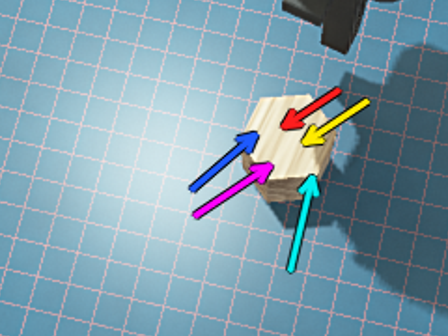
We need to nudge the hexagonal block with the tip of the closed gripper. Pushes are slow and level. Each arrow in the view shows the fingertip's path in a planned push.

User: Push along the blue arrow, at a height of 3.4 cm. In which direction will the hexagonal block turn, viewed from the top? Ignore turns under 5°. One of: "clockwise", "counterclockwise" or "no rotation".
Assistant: clockwise
